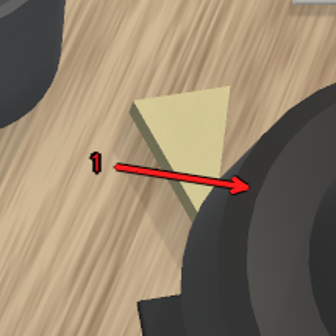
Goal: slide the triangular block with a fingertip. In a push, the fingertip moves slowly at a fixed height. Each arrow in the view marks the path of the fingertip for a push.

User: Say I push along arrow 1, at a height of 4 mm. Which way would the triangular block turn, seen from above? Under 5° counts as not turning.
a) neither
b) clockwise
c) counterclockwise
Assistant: c

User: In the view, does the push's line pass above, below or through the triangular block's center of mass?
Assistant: Below it

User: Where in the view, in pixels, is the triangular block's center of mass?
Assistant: [188, 145]

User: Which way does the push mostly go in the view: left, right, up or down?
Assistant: right
